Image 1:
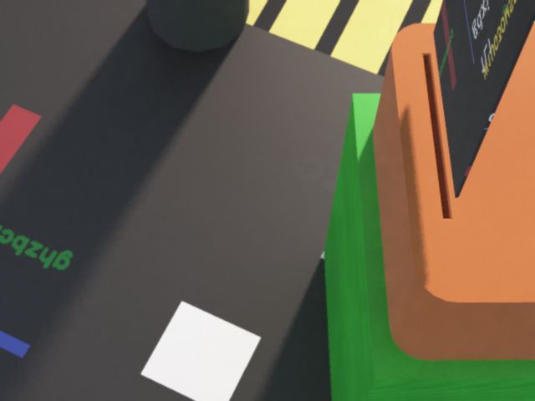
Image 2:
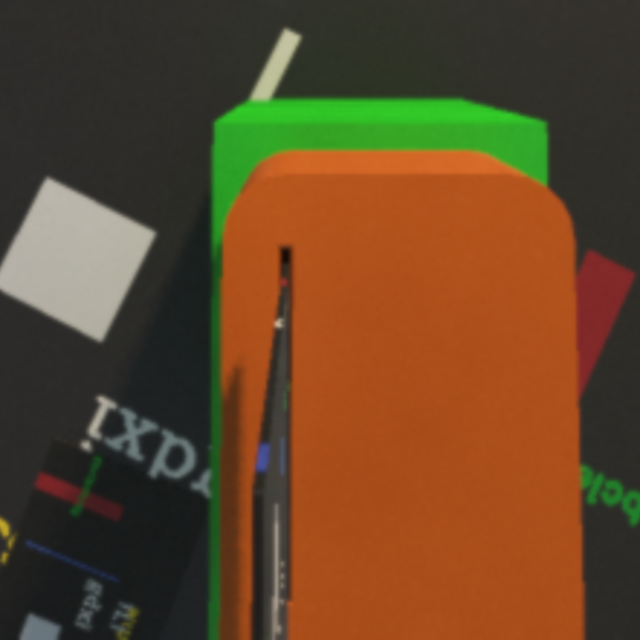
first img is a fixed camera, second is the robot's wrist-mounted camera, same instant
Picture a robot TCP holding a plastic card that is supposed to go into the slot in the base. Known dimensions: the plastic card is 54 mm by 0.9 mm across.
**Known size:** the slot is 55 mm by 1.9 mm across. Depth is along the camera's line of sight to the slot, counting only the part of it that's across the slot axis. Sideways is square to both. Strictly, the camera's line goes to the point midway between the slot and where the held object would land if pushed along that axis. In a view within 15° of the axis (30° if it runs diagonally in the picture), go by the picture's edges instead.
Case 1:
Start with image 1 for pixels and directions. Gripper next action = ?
It's lined up and straight, so slide it straight in.
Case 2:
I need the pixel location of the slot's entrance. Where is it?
(436, 132)
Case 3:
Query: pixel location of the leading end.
(445, 111)
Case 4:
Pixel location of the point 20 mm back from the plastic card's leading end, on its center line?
(460, 66)
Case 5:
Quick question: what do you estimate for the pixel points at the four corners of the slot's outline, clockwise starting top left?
(423, 55), (429, 55), (450, 216), (443, 216)
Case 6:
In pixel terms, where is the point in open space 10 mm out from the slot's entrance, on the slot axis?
(442, 111)
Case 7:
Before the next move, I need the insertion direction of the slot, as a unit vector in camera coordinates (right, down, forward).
[-0.03, 0.48, 0.88]
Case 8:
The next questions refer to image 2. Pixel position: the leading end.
(285, 446)
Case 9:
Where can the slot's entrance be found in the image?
(284, 422)
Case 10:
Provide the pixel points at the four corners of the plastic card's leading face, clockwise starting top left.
(283, 272), (288, 272), (288, 625), (282, 625)
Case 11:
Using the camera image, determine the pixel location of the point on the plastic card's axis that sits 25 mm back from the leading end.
(280, 517)
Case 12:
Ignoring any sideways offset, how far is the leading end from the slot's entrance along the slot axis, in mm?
10.4 mm
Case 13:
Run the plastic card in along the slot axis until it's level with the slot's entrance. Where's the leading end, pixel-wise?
(287, 422)
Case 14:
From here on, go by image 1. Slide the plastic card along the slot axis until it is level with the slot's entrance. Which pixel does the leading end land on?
(437, 132)
